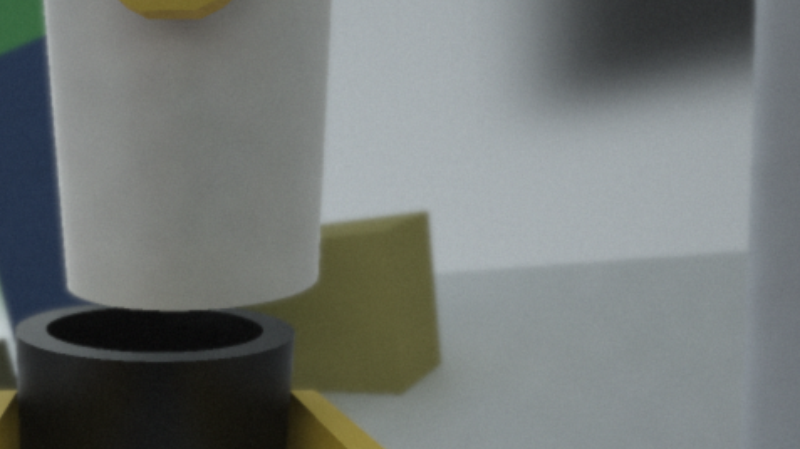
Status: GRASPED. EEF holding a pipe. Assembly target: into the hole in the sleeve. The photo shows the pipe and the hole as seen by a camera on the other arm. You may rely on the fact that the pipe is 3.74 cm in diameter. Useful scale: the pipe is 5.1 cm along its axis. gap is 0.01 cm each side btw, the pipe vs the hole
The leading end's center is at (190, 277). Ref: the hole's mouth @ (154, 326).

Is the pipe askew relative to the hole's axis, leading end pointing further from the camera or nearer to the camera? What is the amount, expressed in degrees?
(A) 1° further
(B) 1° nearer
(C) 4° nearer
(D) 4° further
D
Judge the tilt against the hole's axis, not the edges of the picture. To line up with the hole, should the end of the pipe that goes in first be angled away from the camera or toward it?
toward
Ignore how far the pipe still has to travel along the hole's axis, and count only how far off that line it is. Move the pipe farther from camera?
Yes
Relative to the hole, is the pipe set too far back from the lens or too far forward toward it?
Too far forward toward the lens, 15.4 mm.
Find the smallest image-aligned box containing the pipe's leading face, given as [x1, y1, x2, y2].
[67, 252, 317, 310]
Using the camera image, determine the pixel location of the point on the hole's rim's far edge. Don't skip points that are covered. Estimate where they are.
(156, 306)
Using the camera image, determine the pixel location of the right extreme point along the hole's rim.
(262, 328)
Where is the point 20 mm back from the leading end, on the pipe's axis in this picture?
(188, 135)
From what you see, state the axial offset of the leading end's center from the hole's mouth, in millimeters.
10.9 mm
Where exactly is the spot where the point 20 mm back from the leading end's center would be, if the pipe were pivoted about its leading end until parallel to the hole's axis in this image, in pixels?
(195, 134)
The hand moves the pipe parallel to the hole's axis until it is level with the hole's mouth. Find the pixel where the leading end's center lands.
(188, 348)
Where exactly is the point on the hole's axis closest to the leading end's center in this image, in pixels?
(154, 263)
